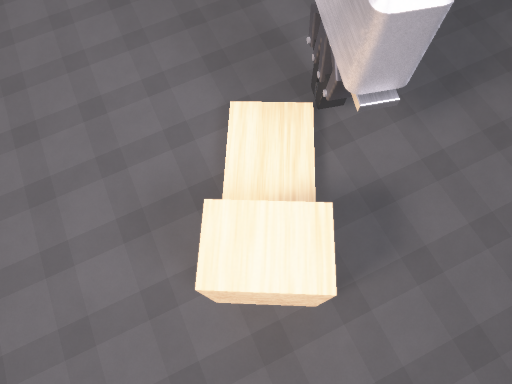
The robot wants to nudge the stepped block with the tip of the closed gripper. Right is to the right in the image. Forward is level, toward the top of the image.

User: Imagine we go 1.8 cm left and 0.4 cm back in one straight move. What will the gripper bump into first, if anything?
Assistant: The stepped block
